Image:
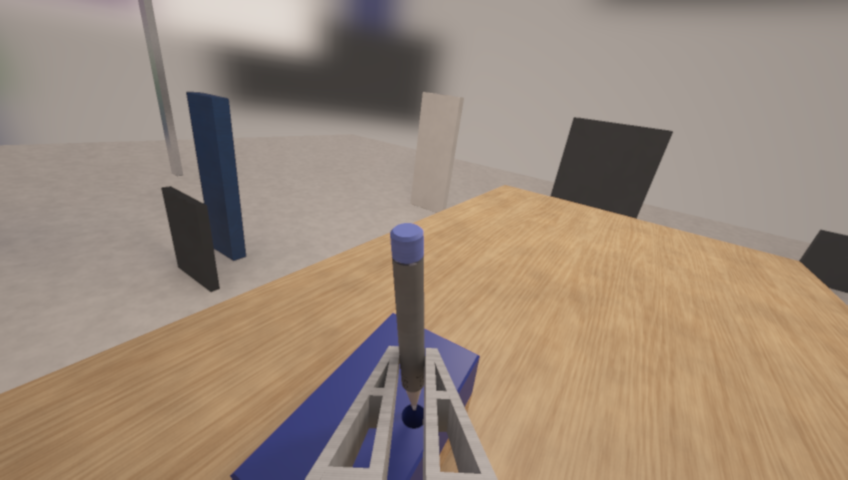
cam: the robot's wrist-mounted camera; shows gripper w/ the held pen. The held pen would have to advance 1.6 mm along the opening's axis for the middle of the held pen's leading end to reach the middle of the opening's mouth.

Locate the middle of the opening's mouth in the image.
[414, 415]

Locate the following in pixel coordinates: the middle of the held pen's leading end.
[414, 409]

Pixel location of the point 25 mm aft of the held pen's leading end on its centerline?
[412, 376]

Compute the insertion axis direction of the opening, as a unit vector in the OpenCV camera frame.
[-0.05, 0.85, 0.52]

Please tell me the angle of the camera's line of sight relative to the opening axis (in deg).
30

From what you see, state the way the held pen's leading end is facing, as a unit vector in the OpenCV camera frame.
[0.01, 0.84, 0.55]

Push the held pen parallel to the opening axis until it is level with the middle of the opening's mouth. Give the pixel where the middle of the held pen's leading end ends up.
[414, 410]

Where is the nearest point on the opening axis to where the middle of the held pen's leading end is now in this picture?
[414, 413]

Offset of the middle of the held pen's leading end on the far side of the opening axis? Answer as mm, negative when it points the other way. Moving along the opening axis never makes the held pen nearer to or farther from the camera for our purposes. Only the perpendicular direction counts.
2.4

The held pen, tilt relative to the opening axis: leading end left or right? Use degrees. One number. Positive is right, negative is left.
3

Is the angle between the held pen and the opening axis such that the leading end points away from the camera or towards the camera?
away

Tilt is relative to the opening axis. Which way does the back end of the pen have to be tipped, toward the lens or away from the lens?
Away from the lens
